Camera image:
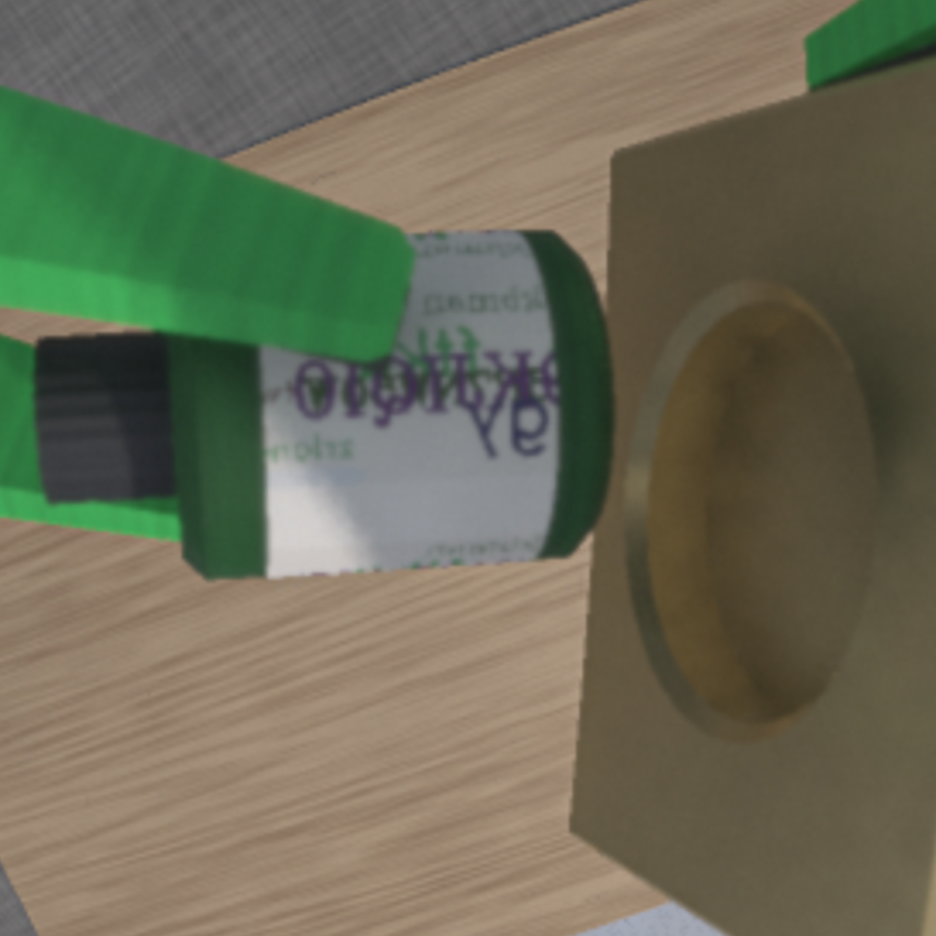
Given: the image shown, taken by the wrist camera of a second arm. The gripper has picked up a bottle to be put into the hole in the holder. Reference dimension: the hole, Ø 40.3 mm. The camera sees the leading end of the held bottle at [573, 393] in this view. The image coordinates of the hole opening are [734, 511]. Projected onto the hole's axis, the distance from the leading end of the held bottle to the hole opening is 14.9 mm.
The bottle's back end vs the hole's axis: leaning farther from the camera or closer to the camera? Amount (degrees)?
12° farther
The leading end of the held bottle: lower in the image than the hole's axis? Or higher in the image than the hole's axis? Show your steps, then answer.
Leading end at [573, 393], hole at [734, 511]
Gap along the axis ≈ 14.9 mm
Pushed straight in, it lands at [707, 403]
Its miss has a component of 106.9 px up in the image
Scale that way ≈ 10.38 px/mm
Offset = 106.9 / 10.38 = 10.3 mm
Answer: higher
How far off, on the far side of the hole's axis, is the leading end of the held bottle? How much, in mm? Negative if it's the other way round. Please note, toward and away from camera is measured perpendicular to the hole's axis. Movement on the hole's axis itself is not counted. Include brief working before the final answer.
Leading end at [573, 393], hole at [734, 511]
Gap along the axis ≈ 14.9 mm
Pushed straight in, it lands at [707, 403]
Its miss has a component of 32.4 px farther from the camera
Scale that way ≈ 5.5 px/mm
Offset = 32.4 / 5.5 = 5.9 mm
Answer: 5.9
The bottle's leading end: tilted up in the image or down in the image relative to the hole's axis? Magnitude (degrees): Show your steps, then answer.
Leading end at [573, 393]
30 mm back along its center line: [254, 408]
If it were straight, that would be at [263, 374]
The difference has a component of 33.1 px down in the image
At about 11.19 px/mm, that's 33.1 / 11.19 = 3.0 mm
Its back end leans asin(3.0 / 30) = 6° that way, so its leading end points up in the image
Answer: 6° up
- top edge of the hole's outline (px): [743, 299]
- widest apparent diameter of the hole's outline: 425 px
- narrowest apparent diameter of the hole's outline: 230 px
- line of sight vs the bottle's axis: 75°
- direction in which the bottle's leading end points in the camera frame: [1.00, -0.06, 0.05]
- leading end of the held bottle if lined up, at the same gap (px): [597, 506]
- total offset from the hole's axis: 11.9 mm
